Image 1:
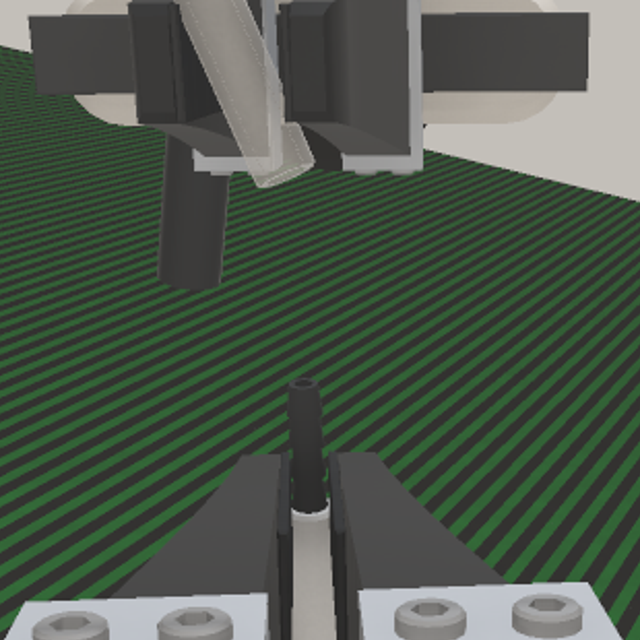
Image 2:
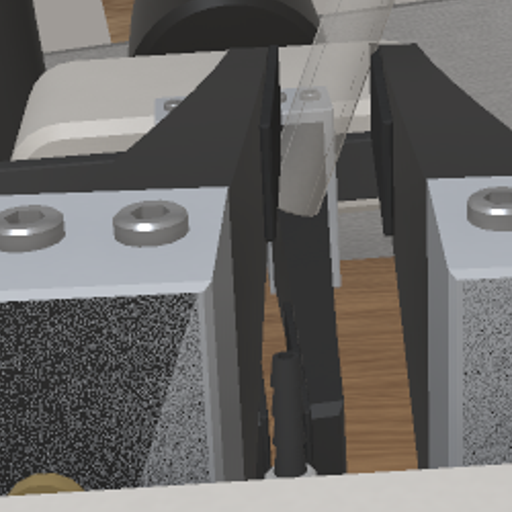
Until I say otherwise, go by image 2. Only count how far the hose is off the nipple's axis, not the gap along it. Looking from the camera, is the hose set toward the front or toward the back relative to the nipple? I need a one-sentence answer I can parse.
It is set toward the front.

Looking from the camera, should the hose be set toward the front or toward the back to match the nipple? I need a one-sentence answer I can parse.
It should be set toward the back.

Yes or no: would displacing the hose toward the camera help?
No

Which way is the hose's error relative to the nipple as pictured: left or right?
Right

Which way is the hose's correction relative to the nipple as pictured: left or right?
Left

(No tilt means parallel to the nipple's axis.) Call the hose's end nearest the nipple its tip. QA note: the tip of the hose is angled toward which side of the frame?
Left

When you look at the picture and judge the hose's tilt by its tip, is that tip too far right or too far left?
The tip is too far left.
